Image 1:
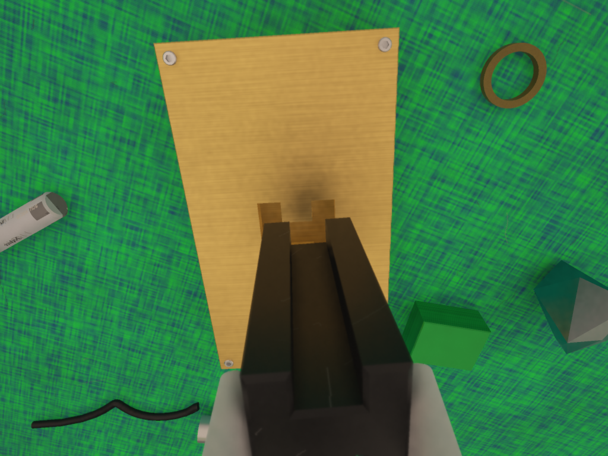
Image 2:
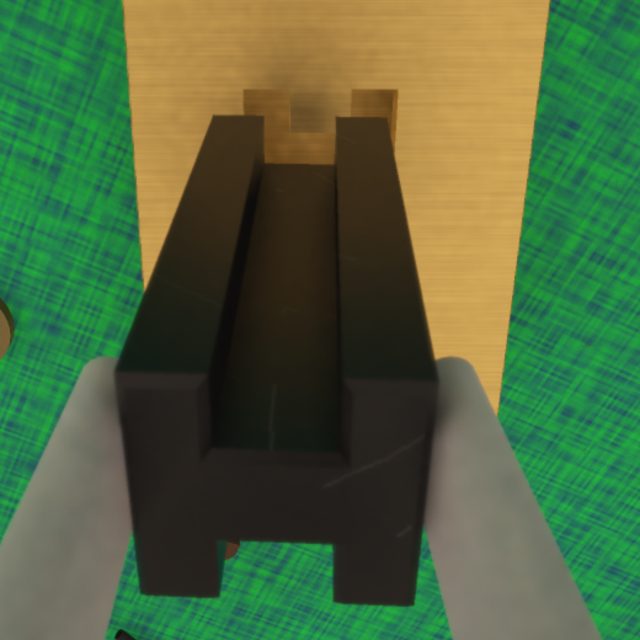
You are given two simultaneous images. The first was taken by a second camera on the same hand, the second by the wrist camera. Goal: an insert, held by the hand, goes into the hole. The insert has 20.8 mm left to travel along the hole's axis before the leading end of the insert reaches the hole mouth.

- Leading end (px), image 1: (309, 257)
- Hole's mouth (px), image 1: (298, 236)
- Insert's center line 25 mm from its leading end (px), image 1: (312, 287)
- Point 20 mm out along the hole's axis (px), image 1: (297, 257)
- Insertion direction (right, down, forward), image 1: [0.00, -0.44, 0.90]
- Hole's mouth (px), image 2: (319, 163)
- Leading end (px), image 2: (299, 193)
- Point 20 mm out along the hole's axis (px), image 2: (323, 191)
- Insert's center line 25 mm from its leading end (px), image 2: (294, 248)
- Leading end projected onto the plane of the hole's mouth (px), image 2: (297, 164)
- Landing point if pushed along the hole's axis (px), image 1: (309, 235)
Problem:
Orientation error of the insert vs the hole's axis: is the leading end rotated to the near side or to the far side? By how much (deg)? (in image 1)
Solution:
Far side, 5°
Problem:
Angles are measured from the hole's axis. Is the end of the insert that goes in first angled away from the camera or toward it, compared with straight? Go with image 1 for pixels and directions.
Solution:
away
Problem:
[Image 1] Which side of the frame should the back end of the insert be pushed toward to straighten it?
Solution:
Left
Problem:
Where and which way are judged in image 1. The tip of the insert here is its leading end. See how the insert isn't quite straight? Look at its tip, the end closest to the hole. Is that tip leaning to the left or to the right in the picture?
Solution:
Left
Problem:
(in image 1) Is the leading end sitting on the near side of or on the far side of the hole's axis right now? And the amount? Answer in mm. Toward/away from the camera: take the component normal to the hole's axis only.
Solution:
Near side, 1 mm
